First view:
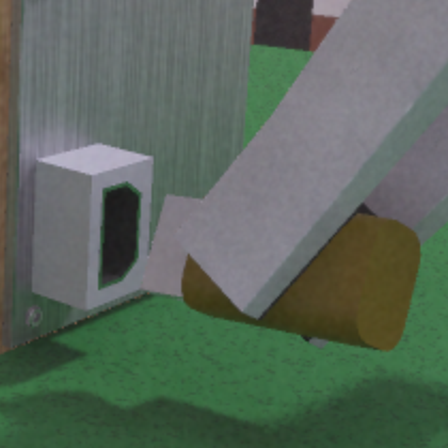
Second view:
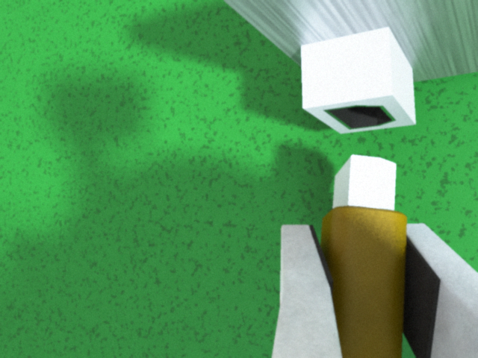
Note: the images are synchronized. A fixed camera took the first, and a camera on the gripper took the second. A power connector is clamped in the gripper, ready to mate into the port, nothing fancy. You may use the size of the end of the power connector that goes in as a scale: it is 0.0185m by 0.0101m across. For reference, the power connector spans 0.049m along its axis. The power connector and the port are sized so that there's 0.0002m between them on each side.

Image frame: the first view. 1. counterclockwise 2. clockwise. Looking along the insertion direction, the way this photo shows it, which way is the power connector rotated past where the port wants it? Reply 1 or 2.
2
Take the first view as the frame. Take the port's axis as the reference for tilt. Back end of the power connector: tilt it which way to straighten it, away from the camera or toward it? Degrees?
Away from the camera, 7°
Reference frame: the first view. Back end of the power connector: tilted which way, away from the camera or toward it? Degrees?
Toward the camera, 7°
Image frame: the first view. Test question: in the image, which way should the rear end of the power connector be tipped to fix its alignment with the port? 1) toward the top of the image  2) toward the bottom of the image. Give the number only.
2
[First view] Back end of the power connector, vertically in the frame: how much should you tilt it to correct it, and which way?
6°, down
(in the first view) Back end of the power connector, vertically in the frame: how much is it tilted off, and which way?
6°, up
